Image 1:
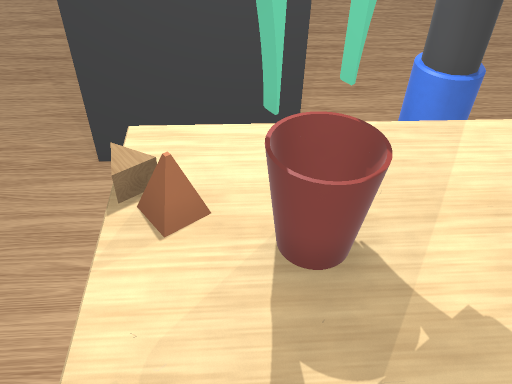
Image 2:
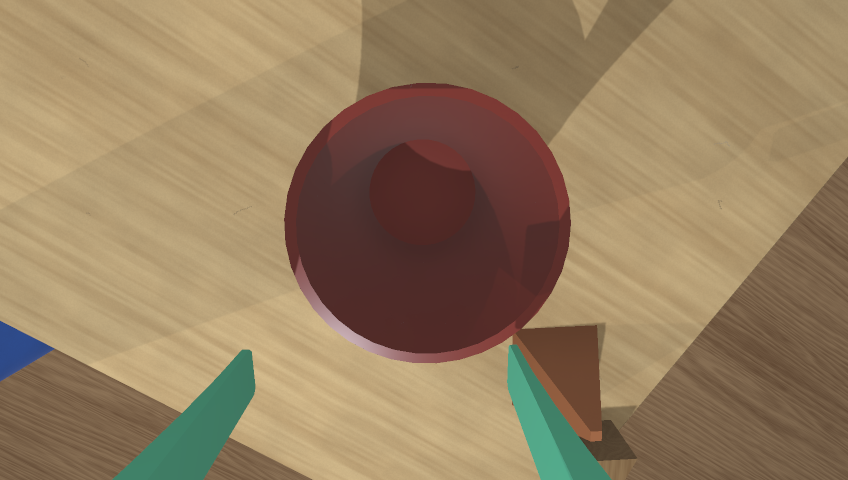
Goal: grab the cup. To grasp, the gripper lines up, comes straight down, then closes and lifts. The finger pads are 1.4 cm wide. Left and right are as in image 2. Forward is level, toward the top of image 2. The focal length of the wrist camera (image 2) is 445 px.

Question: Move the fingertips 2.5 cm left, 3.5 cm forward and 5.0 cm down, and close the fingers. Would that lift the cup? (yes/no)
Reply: yes
